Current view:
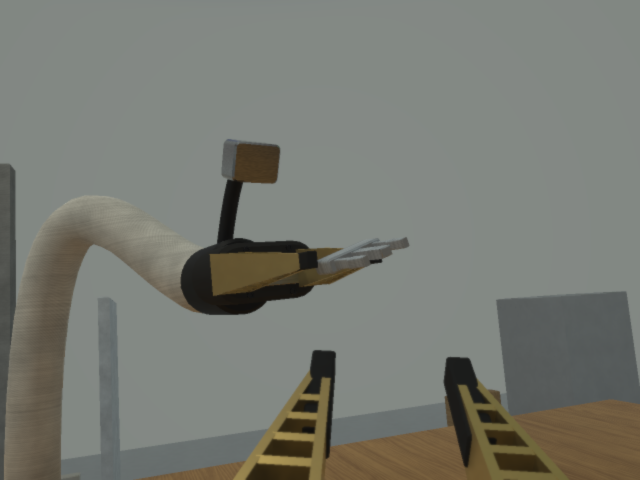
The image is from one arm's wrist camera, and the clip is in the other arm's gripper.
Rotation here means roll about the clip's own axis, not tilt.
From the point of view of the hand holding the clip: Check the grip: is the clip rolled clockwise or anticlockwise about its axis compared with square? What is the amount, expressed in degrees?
17 degrees clockwise
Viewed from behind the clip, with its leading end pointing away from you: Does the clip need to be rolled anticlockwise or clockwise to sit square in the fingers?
anticlockwise
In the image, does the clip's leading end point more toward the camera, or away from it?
toward
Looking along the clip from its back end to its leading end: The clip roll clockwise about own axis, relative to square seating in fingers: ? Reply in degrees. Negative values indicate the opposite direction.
+17
